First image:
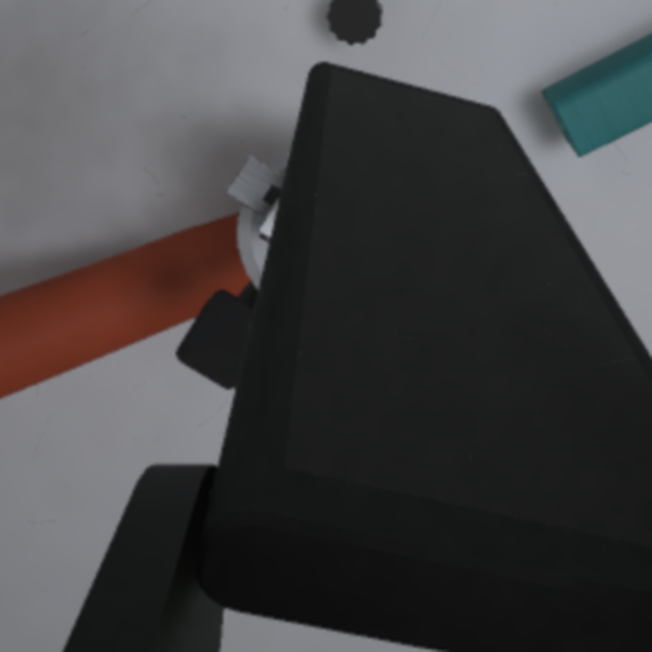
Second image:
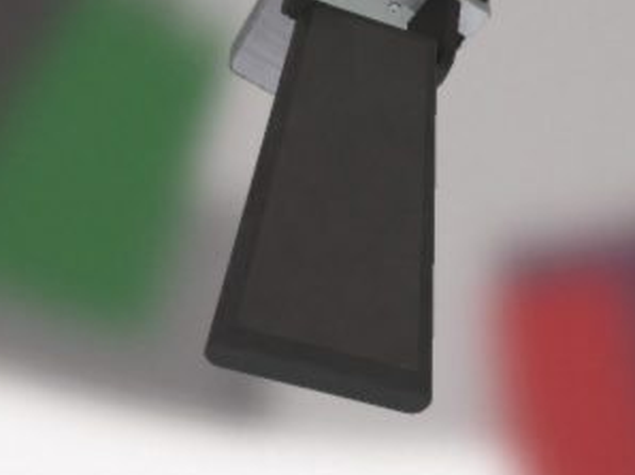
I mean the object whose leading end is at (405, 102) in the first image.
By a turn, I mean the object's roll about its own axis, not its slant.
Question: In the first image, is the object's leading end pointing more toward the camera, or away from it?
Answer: away

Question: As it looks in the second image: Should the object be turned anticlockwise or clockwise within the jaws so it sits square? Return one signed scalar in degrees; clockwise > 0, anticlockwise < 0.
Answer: 15

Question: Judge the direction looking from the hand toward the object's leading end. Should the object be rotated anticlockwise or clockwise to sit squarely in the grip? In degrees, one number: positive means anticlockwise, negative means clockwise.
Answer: 15

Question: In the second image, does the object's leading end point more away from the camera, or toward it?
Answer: toward
